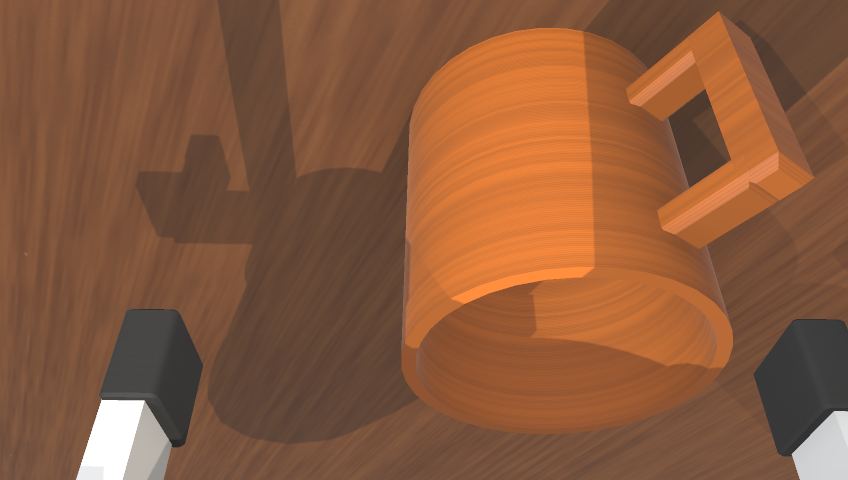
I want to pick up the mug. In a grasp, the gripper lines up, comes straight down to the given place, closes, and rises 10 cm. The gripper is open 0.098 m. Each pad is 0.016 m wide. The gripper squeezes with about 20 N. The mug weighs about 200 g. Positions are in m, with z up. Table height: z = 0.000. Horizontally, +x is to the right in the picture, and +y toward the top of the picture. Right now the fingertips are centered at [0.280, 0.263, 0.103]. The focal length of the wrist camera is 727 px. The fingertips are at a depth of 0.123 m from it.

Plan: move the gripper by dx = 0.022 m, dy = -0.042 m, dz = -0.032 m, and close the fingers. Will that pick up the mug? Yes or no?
Yes

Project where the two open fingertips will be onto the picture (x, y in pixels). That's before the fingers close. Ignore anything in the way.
[355, 318] and [759, 324]

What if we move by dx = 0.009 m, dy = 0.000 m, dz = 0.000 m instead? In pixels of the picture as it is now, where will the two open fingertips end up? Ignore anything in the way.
[245, 339] and [822, 348]

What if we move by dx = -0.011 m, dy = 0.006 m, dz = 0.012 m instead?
[98, 382] and [736, 392]

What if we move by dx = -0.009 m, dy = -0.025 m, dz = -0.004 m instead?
[184, 385] and [674, 392]
